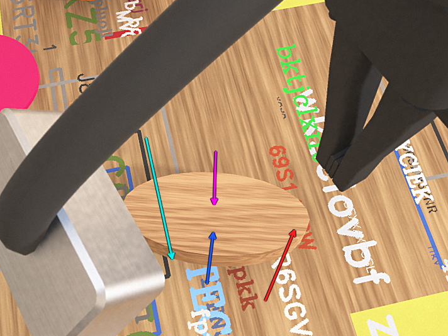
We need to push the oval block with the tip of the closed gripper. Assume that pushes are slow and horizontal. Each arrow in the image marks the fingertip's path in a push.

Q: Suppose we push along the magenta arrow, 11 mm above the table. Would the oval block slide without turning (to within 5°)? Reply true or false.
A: true
